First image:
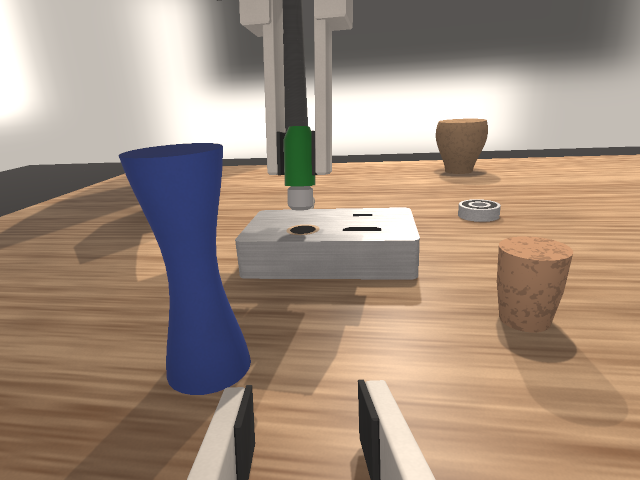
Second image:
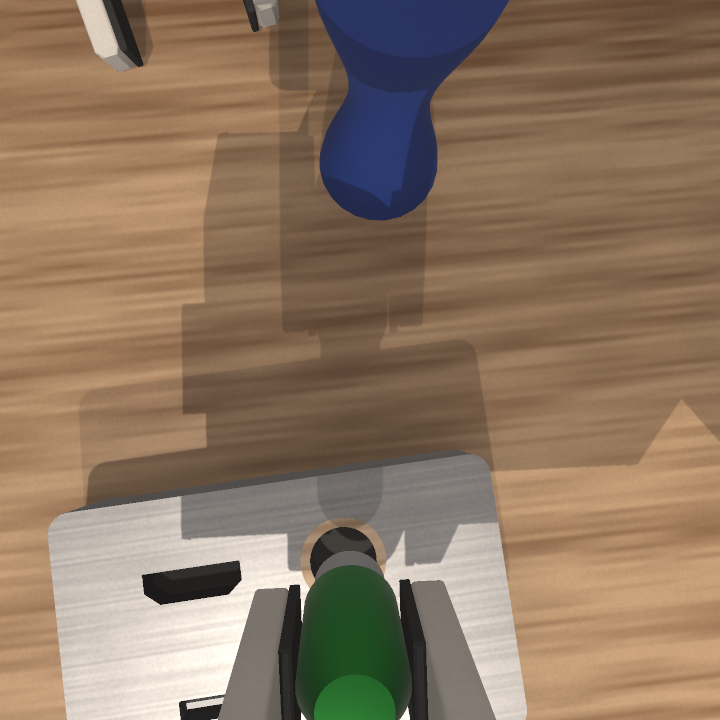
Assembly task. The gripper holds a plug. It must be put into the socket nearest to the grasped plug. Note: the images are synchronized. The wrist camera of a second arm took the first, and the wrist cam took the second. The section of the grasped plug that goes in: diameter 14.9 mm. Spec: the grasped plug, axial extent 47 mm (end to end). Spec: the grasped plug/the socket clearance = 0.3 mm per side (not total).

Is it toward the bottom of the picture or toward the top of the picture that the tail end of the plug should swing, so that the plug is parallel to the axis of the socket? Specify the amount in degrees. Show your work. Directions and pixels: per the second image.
Tip at x=349, y=581
30 mm back along its center line: x=352, y=653
If it were straight, that would be at x=352, y=624
The difference has a component of 29.4 px toward the bottom of the picture
At about 6.11 px/mm, that's 29.4 / 6.11 = 4.8 mm
Its tail end leans asin(4.8 / 30) = 9° that way, so its tip points toward the top of the picture
Answer: up, 9 degrees
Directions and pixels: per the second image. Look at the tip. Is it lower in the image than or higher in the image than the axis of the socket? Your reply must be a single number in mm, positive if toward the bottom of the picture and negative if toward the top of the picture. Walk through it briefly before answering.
Tip at x=349, y=581, socket at x=343, y=560
Gap along the axis ≈ 12.0 mm
Pushed straight in, it lands at x=348, y=568
Its miss has a component of 7.4 px toward the bottom of the picture
Scale that way ≈ 4.43 px/mm
Offset = 7.4 / 4.43 = 1.7 mm
Answer: 1.7
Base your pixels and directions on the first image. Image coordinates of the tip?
x=300, y=209
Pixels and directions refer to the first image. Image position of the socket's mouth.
x=303, y=229
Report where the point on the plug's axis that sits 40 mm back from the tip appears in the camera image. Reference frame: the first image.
x=299, y=139
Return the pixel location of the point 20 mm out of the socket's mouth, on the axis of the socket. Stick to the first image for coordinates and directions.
x=300, y=196
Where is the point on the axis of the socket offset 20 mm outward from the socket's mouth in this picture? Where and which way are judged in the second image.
x=344, y=582
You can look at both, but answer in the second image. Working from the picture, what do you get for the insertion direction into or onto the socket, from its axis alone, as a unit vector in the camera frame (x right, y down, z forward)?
[-0.03, 0.08, 1.00]
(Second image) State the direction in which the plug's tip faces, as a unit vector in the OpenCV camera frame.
[-0.03, -0.08, 1.00]
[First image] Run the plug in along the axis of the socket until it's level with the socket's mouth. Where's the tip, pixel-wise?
x=301, y=228
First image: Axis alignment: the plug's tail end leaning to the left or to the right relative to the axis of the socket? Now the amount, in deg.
right, 3 degrees
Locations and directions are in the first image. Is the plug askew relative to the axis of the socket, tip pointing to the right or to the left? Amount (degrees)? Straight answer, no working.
left, 3 degrees
